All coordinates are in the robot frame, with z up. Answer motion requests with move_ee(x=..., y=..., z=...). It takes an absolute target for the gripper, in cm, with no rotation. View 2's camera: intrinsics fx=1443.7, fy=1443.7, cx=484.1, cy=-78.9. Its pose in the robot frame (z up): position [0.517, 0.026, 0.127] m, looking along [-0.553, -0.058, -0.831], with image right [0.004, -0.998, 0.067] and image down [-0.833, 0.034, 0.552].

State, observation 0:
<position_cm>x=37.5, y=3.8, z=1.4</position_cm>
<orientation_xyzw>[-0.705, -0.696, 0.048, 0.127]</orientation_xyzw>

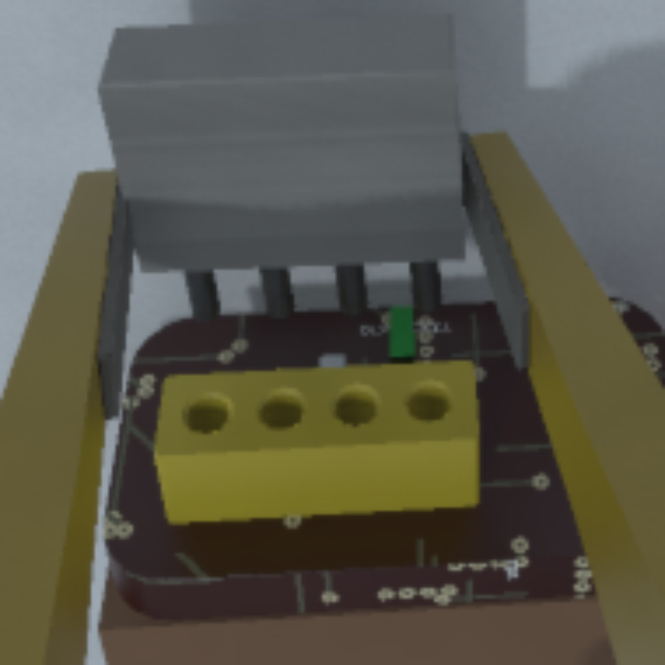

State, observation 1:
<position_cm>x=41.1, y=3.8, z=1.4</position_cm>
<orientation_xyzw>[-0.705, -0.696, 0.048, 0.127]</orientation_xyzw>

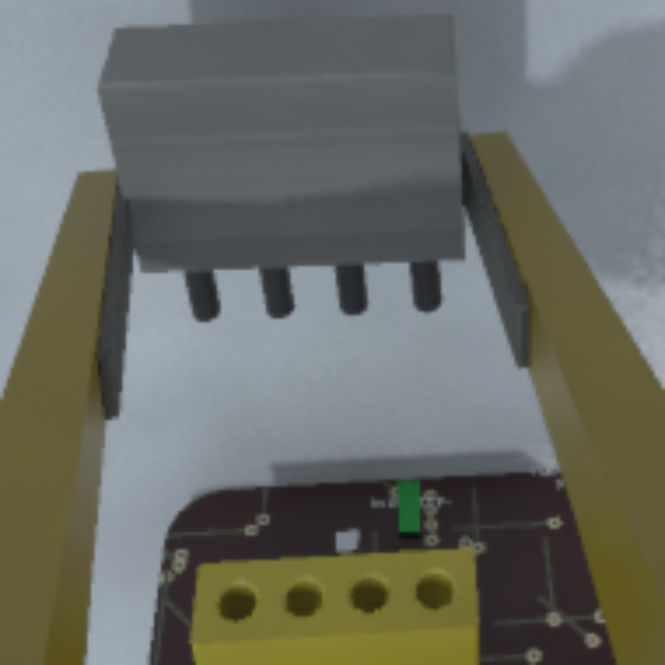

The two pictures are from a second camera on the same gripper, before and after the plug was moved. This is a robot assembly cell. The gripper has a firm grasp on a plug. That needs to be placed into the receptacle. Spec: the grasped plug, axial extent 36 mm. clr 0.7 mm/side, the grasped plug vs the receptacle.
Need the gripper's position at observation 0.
x=37.5, y=3.8, z=1.4

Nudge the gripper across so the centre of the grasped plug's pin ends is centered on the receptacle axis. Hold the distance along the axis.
move_ee(x=41.1, y=3.8, z=2.0)

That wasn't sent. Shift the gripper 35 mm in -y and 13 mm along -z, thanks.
move_ee(x=41.1, y=0.3, z=0.1)
